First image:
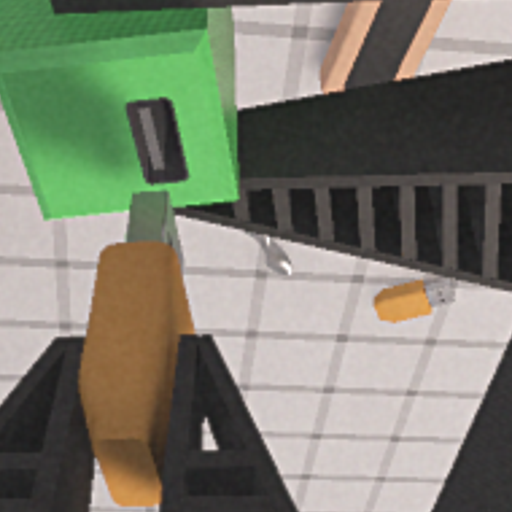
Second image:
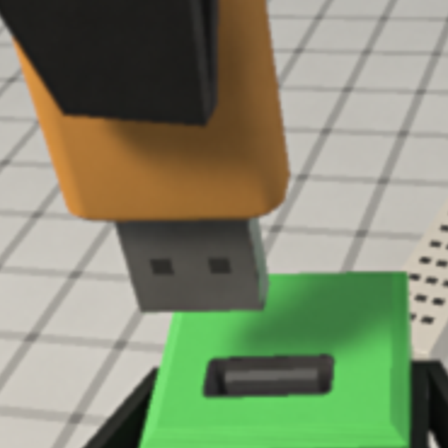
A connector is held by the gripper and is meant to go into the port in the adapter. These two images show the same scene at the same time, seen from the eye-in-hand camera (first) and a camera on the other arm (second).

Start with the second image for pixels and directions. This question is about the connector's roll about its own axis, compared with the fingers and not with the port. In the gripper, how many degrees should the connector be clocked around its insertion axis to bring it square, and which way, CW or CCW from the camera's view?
5° CW
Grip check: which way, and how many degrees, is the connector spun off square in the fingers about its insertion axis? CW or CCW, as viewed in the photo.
CCW 5°
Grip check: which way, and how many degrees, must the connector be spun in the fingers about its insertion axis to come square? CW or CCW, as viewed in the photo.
CW 5°
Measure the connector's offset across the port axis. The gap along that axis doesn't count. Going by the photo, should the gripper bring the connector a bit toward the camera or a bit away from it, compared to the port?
A bit toward the camera, 1.7 mm.
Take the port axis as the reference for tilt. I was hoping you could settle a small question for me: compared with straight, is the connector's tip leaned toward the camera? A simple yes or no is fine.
Yes
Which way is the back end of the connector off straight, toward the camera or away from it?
Away from the camera, by 3°.
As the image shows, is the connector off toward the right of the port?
No
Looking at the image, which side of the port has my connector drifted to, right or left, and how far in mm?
Left, 4.4 mm
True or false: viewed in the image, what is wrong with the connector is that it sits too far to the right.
False
